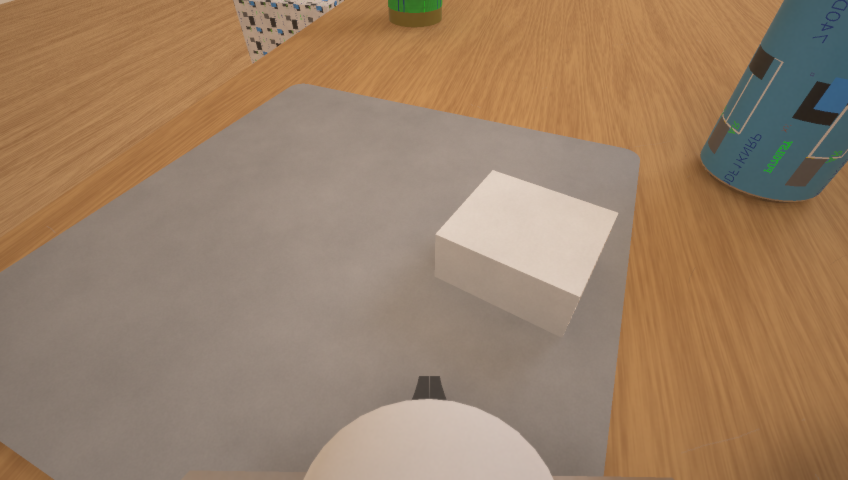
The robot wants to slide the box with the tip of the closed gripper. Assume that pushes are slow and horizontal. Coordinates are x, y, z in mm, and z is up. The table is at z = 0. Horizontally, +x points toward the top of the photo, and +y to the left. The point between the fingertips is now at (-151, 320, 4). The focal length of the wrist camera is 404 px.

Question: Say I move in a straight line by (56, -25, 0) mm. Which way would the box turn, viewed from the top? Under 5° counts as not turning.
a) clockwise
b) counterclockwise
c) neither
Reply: a

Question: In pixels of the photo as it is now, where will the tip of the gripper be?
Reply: (481, 276)

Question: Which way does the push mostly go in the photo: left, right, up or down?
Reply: up

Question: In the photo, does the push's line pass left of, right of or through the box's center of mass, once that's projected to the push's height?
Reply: Left of it
